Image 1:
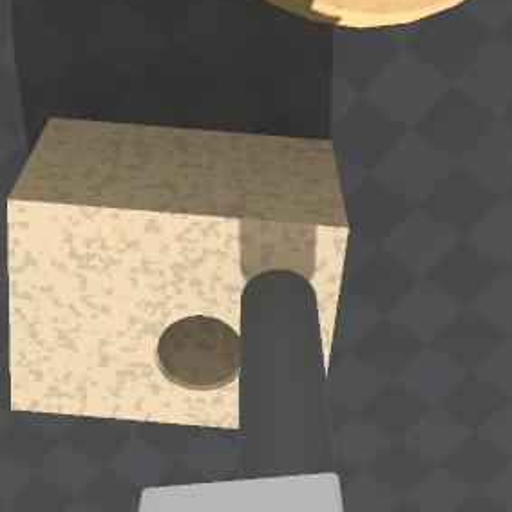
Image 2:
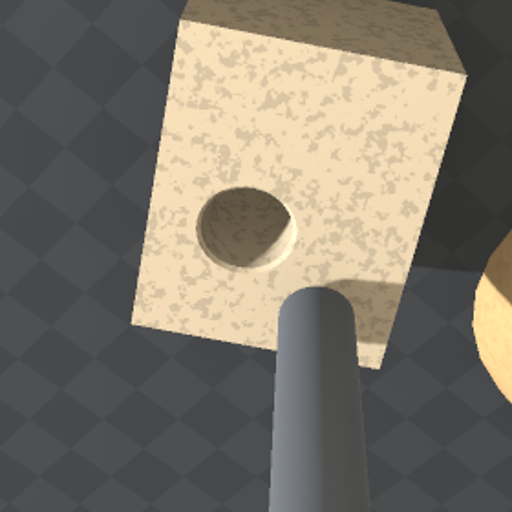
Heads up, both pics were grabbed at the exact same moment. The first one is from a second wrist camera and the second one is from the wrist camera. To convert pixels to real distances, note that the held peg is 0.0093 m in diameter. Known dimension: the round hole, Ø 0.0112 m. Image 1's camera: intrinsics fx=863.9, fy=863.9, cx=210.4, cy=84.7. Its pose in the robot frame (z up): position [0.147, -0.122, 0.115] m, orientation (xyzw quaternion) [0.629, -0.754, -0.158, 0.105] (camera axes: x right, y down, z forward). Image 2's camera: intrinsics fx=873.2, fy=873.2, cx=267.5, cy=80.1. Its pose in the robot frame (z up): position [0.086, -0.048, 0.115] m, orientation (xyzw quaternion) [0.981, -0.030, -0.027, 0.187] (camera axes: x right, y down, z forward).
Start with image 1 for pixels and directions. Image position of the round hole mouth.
[200, 353]
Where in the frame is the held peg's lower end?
[278, 301]
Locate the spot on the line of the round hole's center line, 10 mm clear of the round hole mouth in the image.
[195, 409]
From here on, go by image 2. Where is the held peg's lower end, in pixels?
[316, 318]
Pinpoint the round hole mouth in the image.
[246, 230]
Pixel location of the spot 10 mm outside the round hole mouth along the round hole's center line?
[240, 279]
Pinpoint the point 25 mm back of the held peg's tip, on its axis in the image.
[319, 481]
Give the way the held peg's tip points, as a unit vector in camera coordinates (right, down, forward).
[0.04, -0.37, 0.93]
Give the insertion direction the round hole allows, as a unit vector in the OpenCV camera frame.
[0.04, -0.37, 0.93]
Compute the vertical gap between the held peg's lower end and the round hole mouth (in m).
0.002 m
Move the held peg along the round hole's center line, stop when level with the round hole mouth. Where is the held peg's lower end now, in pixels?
[316, 307]
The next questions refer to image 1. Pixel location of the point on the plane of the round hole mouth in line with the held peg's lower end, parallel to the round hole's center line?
[277, 291]
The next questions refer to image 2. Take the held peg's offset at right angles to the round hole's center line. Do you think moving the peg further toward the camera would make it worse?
No
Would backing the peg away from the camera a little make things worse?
Yes
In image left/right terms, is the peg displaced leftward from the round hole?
No
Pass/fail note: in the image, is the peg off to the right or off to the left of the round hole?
Off to the right
